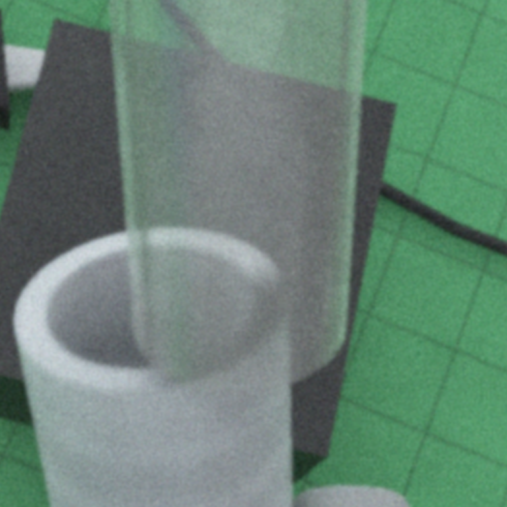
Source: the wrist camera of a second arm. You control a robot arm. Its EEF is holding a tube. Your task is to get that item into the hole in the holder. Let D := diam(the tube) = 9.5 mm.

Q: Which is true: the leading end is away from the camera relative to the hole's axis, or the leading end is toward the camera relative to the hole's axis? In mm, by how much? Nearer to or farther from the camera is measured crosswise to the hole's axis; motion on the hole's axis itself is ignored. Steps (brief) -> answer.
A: Leading end at (238, 326), hole at (148, 303)
Gap along the axis ≈ 0.3 mm
Pushed straight in, it lands at (239, 332)
Its miss has a component of 37.5 px toward the camera
Scale that way ≈ 12.62 px/mm
Offset = 37.5 / 12.62 = 3.0 mm
Final answer: toward, 3.0 mm
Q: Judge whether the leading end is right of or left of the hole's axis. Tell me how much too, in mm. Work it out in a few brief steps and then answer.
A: Leading end at (238, 326), hole at (148, 303)
Gap along the axis ≈ 0.3 mm
Pushed straight in, it lands at (239, 332)
Its miss has a component of 87.5 px right
Scale that way ≈ 21.4 px/mm
Offset = 87.5 / 21.4 = 4.1 mm
Final answer: right, 4.1 mm
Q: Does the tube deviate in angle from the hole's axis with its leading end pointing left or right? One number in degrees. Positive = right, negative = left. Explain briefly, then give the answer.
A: Leading end at (238, 326)
10 mm back along its center line: (237, 126)
If it were straight, that would be at (228, 128)
The difference has a component of 9.5 px right
At about 25.06 px/mm, that's 9.5 / 25.06 = 0.4 mm
Its tail end leans asin(0.4 / 10) = 2° that way, so its leading end points left
Final answer: -2
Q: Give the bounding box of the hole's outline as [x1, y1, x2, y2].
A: [45, 244, 255, 369]
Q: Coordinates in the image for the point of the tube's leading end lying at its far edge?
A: (231, 268)
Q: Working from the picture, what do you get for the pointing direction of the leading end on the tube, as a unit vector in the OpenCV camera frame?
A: [0.11, 0.74, 0.66]
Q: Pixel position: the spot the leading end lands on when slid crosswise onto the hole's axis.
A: (148, 297)
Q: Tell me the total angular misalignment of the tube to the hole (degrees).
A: 2°
